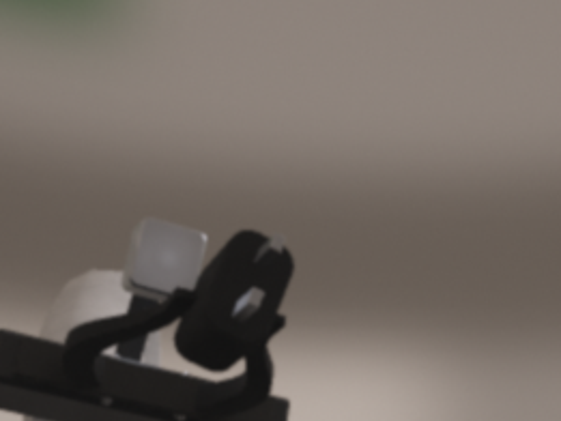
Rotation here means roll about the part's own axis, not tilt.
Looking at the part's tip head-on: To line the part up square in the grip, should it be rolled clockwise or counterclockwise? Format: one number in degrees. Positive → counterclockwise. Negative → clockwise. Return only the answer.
11.8

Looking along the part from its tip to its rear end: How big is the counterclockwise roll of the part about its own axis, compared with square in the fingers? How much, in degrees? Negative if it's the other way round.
-11.8

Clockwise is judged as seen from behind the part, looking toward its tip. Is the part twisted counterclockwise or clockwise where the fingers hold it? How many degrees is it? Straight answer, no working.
11.8° counterclockwise
